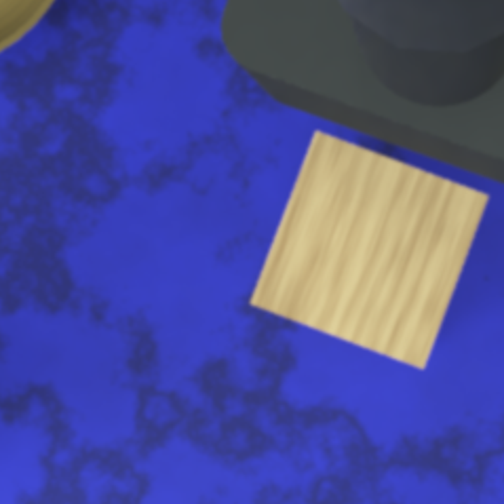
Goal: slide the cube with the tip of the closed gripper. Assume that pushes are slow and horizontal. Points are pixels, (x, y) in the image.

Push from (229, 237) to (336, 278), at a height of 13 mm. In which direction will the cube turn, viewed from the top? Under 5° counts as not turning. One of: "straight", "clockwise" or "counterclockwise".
counterclockwise
